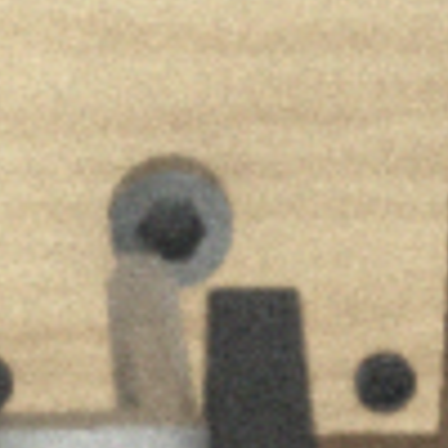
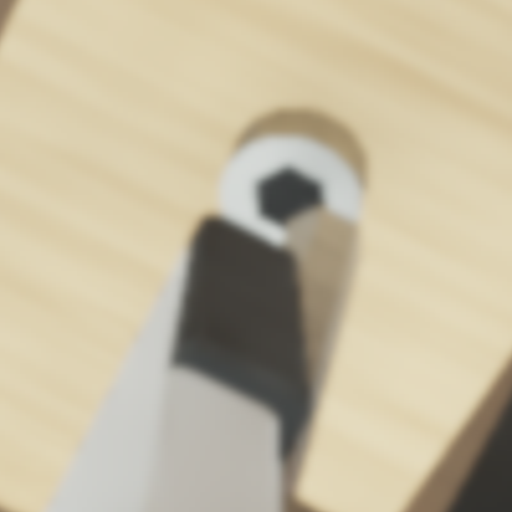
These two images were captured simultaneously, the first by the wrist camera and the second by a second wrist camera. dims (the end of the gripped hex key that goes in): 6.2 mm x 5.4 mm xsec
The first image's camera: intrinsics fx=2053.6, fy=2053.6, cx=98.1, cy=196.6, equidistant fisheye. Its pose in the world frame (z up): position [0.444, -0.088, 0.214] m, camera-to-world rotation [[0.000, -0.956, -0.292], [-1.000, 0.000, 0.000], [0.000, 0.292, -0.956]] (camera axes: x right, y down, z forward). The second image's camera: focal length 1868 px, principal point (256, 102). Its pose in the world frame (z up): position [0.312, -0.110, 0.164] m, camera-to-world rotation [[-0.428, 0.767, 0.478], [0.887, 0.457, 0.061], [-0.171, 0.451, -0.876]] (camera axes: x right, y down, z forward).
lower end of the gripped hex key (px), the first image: (139, 280)
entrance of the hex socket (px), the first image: (171, 230)
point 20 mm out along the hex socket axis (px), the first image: (180, 307)
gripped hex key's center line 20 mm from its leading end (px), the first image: (151, 371)
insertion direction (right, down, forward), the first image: [0.00, -0.29, 0.96]
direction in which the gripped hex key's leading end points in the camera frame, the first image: [-0.03, -0.32, 0.95]
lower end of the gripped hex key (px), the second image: (325, 238)
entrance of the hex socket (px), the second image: (290, 200)
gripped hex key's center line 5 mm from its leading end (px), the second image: (315, 271)
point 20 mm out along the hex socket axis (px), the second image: (245, 344)
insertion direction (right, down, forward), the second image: [0.17, -0.45, 0.88]
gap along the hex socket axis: 6.6 mm
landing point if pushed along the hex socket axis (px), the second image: (337, 194)
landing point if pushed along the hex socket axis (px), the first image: (138, 256)
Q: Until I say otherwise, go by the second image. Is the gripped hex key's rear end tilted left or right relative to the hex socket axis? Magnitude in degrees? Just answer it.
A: 1° left
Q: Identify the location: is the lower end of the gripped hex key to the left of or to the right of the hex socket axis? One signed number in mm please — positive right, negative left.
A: 3.4
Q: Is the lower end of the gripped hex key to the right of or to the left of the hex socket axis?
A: right
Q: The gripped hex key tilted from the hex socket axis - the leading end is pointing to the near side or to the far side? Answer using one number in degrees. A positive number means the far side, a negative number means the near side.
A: 2
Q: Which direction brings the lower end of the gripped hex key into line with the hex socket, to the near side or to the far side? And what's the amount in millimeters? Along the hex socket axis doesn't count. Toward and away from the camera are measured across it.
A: 1.7 mm to the far side
